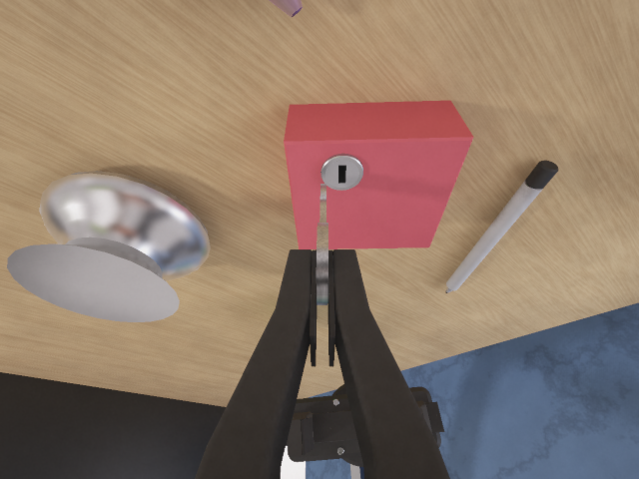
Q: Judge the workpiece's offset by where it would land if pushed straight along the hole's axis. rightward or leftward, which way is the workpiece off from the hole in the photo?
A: leftward
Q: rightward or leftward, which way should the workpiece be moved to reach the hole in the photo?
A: rightward
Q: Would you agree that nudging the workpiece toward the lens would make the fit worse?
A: No
